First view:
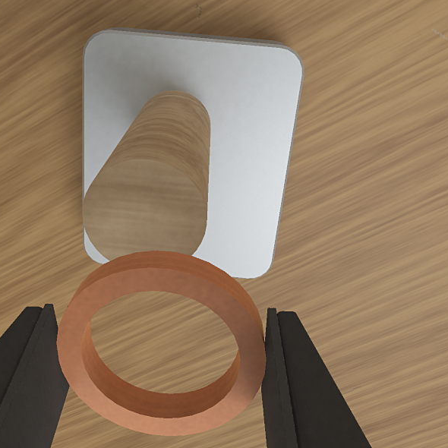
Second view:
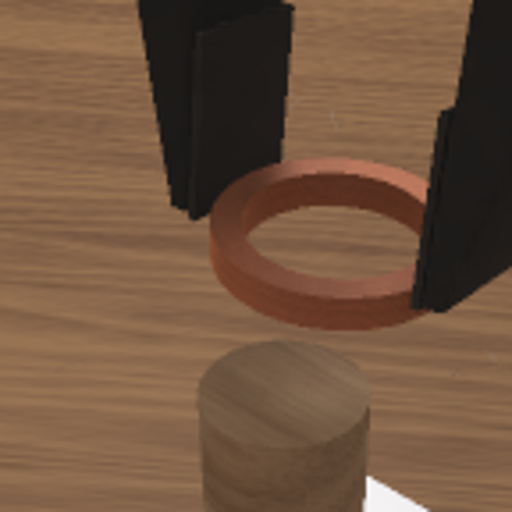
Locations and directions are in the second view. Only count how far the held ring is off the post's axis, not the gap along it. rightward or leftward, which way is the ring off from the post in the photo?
rightward
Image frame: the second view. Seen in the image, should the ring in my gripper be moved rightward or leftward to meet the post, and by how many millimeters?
Leftward, 6 mm
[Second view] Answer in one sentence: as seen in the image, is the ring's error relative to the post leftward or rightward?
Its error is rightward.
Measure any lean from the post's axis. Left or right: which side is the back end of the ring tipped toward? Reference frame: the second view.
Right
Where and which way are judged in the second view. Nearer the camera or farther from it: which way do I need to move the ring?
Nearer the camera.
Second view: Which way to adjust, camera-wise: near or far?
Near.
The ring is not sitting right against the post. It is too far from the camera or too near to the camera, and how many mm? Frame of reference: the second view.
Too far from the camera, by 15 mm.
